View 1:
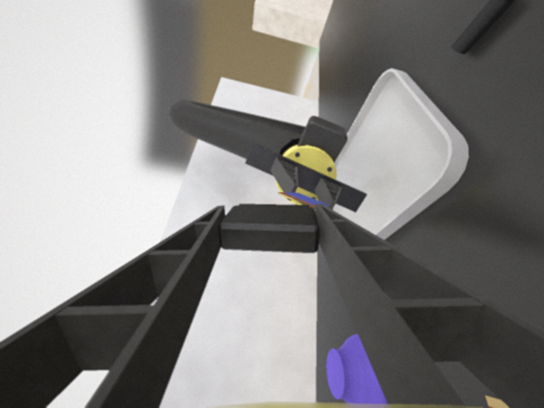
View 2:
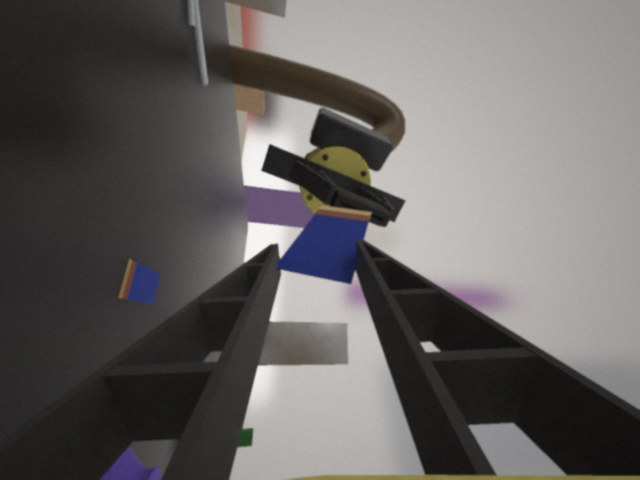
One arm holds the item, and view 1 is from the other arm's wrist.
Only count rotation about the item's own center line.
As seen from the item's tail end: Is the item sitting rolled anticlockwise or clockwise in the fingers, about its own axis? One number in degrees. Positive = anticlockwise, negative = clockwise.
-3
